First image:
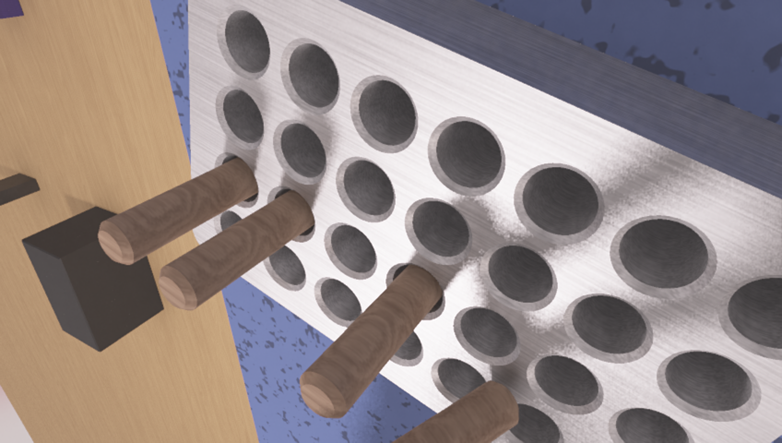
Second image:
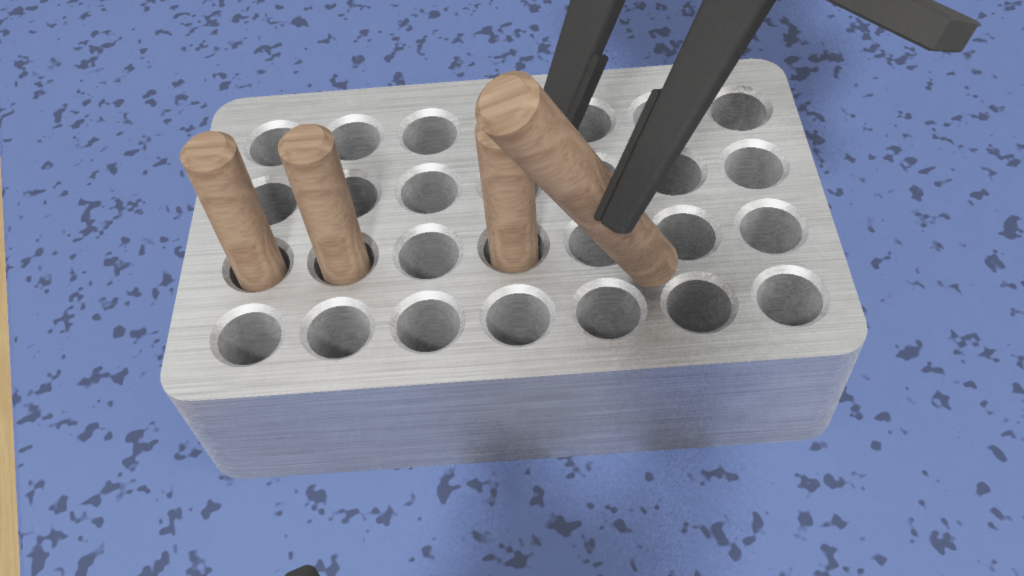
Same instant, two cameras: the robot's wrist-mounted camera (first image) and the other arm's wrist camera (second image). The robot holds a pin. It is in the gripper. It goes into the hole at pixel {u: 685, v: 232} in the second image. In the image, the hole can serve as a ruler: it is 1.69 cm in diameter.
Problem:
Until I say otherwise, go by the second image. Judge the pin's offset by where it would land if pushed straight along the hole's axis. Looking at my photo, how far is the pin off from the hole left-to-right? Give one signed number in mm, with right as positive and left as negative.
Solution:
-6.8 mm
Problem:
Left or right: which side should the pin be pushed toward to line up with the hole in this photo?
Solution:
right
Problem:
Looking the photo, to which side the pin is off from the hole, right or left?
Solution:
Left
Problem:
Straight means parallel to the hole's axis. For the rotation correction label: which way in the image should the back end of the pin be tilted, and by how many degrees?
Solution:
Right, 20°
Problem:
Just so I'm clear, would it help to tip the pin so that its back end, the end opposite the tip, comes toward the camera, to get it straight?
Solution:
No
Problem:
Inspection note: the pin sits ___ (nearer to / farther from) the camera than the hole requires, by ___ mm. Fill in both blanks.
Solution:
Nearer to, 15.3 mm
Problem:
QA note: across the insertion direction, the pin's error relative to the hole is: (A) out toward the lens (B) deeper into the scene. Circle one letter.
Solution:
A
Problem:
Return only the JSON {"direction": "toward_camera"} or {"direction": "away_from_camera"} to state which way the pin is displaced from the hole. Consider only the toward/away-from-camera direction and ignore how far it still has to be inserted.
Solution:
{"direction": "toward_camera"}
